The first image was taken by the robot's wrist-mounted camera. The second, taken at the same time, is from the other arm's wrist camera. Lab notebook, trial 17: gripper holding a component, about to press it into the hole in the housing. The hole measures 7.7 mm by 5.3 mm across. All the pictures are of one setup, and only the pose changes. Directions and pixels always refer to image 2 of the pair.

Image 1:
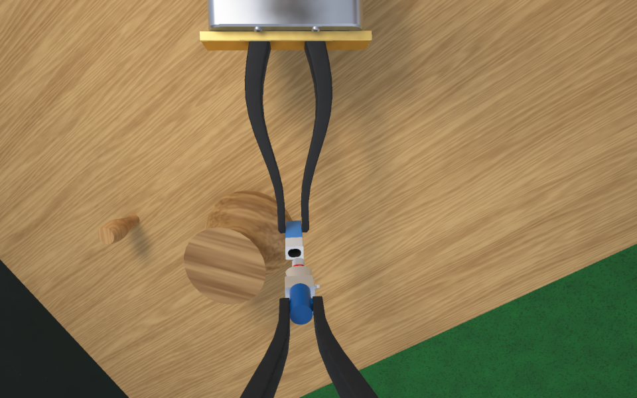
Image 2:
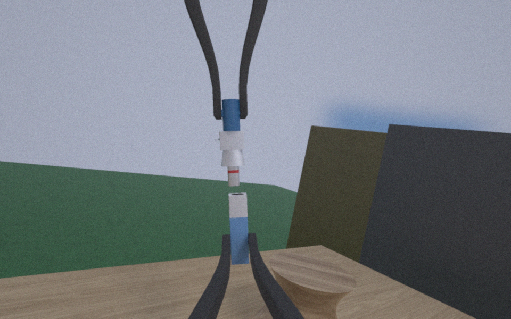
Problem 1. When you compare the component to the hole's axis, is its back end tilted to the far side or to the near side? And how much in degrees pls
0°
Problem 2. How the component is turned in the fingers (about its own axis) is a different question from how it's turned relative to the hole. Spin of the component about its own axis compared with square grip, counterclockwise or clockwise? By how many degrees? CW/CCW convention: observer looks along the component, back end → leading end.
0°
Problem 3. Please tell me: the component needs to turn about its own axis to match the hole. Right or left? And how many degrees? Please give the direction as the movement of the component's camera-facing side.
0°
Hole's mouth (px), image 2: (237,194)
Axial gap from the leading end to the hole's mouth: 4.7 mm

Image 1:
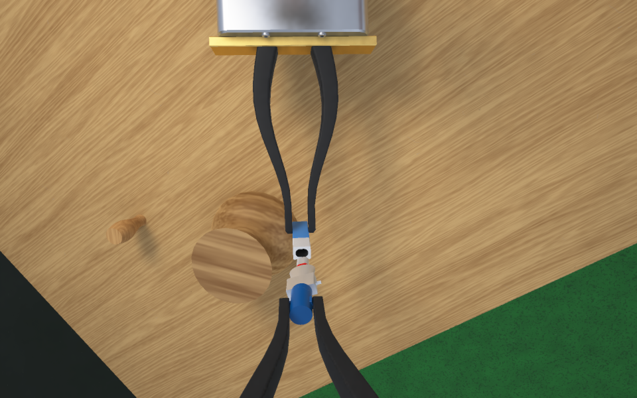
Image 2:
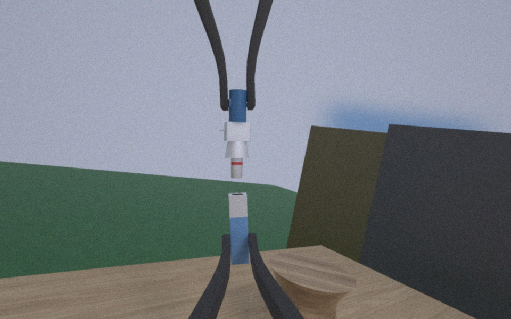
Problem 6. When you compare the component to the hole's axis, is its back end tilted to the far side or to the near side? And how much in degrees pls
Far side, 1°
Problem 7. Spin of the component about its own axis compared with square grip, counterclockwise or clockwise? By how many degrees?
Counterclockwise, 15°
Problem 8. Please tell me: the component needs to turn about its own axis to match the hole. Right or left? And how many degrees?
Left, 15°
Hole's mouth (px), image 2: (237,194)
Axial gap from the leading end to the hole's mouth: 9.7 mm

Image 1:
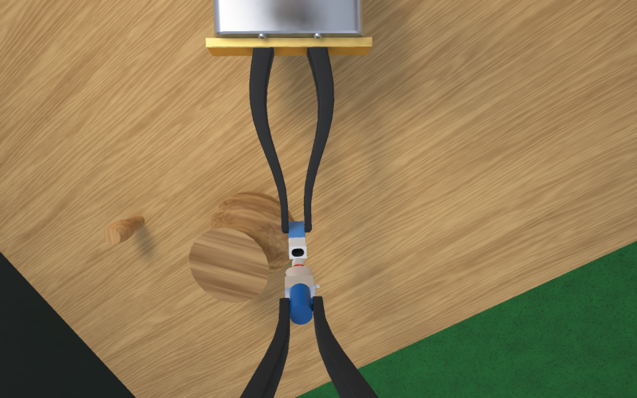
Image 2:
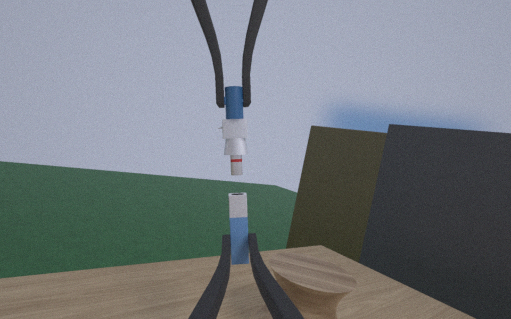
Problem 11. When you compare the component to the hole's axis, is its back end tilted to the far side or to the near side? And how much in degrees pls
0°
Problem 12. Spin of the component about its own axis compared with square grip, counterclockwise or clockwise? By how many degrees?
0°
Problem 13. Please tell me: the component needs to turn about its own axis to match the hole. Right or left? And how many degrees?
0°
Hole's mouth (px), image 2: (237,194)
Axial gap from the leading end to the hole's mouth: 11.5 mm

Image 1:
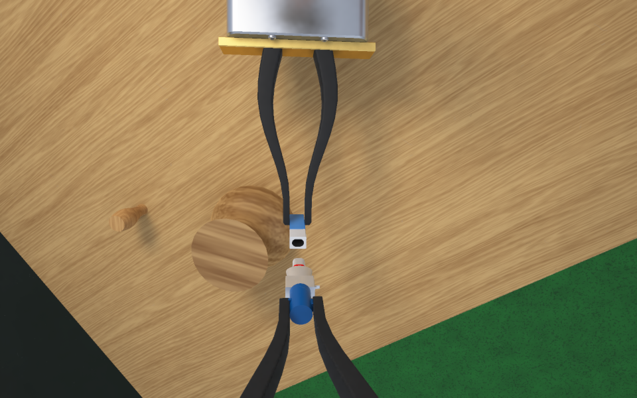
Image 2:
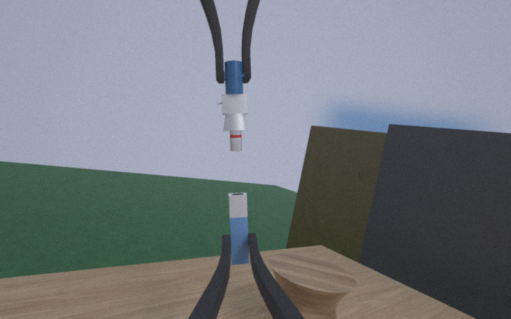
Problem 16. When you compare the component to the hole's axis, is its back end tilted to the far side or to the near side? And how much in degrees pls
0°
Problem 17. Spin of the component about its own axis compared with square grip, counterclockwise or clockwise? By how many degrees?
Clockwise, 2°
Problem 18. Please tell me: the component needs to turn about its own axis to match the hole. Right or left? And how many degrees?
0°
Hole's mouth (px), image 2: (237,194)
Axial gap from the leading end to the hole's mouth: 25.5 mm
